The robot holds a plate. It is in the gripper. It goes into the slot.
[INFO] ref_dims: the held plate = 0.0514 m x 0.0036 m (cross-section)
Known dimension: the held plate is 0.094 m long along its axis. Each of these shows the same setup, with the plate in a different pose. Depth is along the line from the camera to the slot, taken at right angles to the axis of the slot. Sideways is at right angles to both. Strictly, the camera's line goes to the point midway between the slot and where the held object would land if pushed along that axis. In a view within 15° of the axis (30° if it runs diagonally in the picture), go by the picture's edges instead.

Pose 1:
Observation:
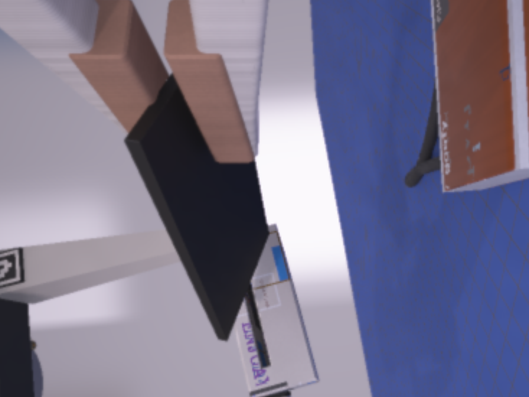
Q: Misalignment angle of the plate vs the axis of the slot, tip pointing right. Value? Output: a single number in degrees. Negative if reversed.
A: 0.9
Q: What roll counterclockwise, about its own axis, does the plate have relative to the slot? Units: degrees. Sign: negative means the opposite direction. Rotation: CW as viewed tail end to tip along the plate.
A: -28.9
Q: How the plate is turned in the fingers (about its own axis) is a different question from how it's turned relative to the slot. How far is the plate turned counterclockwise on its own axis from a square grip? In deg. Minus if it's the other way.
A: -13.5

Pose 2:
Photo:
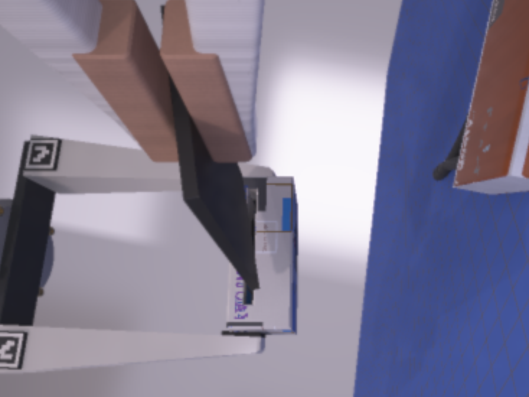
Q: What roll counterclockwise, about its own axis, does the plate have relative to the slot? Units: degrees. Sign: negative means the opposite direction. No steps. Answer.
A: 10.7
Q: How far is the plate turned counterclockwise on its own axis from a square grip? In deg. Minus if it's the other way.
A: 10.7

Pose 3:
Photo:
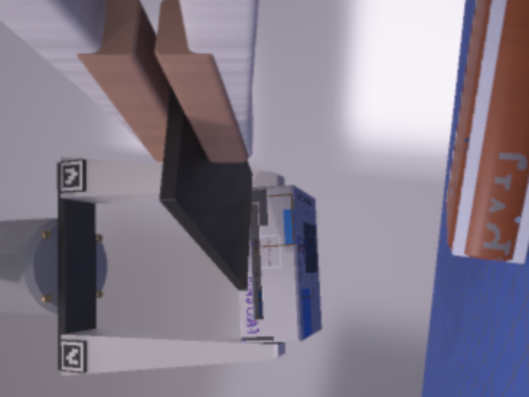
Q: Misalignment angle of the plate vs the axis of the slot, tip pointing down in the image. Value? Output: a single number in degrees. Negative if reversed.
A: 16.0
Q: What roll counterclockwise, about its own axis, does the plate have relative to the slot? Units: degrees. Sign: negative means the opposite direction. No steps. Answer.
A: -1.4
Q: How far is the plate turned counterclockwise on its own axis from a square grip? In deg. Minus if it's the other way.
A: 0.0

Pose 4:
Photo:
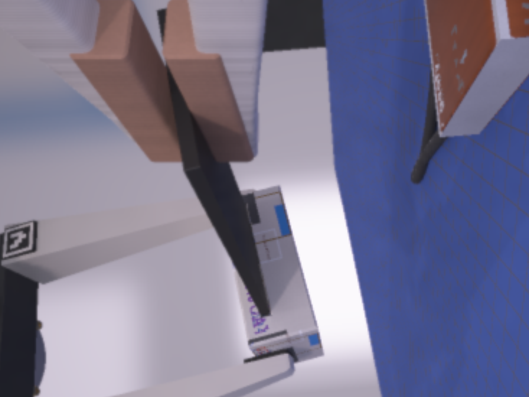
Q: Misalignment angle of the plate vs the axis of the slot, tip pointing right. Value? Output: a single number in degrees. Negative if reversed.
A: -0.1
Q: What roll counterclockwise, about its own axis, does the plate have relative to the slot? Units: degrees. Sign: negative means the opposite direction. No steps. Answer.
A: 0.0
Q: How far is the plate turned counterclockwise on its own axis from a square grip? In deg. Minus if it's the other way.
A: 15.1

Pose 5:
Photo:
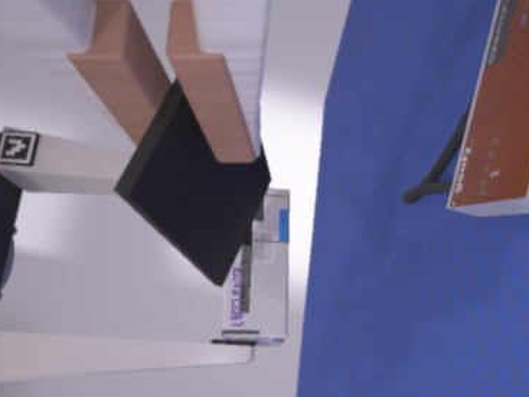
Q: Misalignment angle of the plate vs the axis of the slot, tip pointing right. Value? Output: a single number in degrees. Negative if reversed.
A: 10.2
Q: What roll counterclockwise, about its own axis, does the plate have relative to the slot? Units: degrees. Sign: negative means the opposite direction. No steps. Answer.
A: -21.7
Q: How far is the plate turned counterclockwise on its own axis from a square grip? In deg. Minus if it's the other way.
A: -21.7

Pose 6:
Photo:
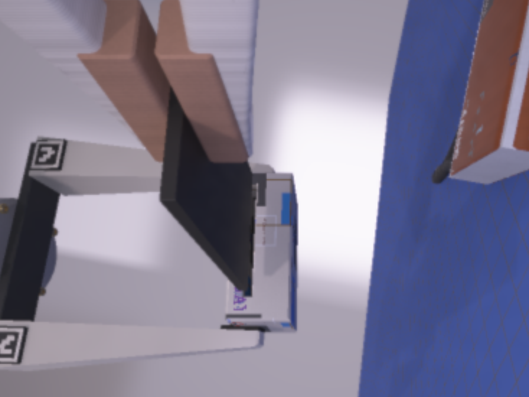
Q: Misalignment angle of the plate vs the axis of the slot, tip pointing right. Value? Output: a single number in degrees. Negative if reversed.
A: 0.0
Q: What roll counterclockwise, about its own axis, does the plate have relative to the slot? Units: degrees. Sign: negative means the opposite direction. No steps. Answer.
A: 0.0
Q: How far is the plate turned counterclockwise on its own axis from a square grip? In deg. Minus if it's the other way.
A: 0.0
